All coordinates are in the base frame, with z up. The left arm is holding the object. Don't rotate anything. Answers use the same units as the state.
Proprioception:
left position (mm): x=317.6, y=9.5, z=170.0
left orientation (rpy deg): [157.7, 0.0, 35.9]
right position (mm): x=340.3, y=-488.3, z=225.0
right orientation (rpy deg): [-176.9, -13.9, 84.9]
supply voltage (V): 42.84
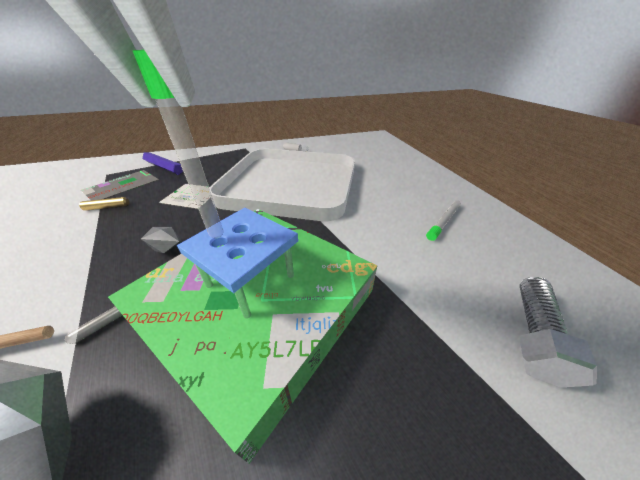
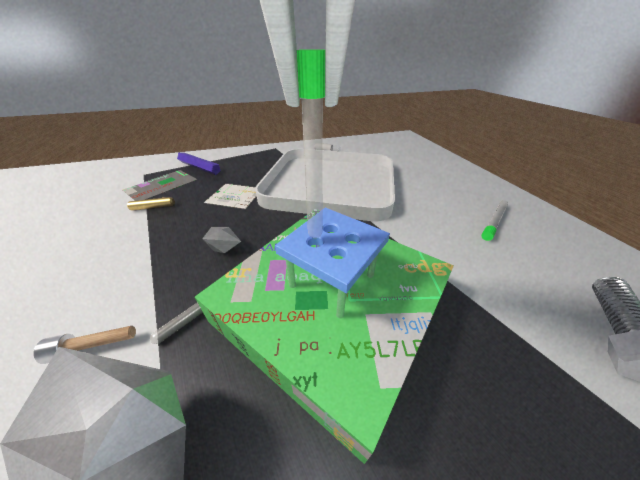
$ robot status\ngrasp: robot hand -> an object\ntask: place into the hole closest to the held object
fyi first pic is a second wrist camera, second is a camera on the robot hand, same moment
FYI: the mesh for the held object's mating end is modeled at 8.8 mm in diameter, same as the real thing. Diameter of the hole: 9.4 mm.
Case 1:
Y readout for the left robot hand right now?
9.5 mm
